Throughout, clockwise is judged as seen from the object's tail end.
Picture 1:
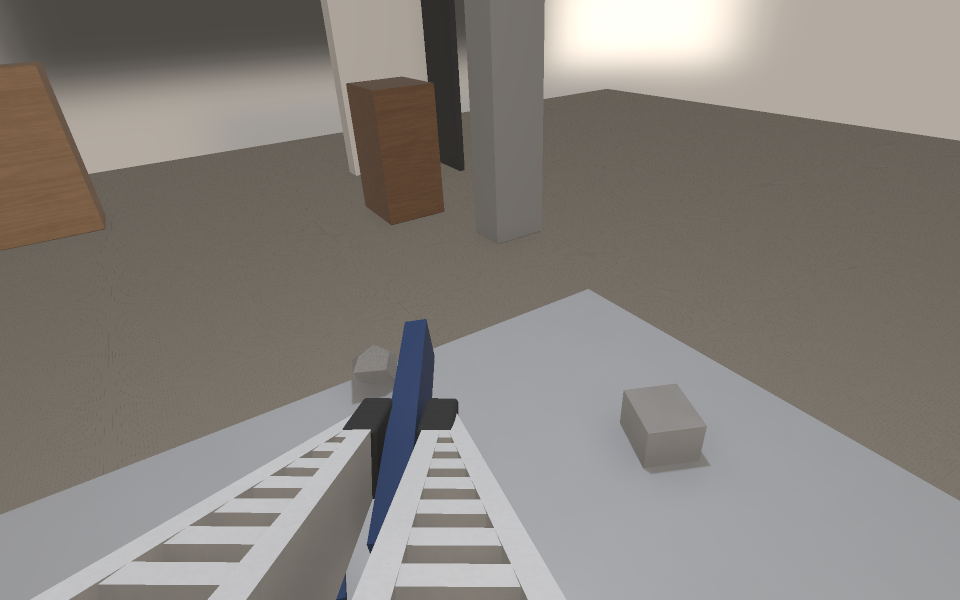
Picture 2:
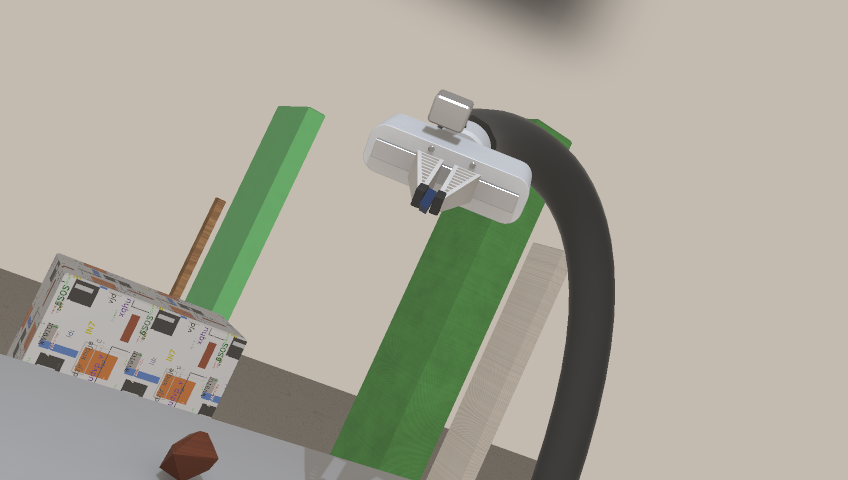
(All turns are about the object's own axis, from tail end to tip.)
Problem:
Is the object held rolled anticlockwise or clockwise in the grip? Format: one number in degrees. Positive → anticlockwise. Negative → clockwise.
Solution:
8
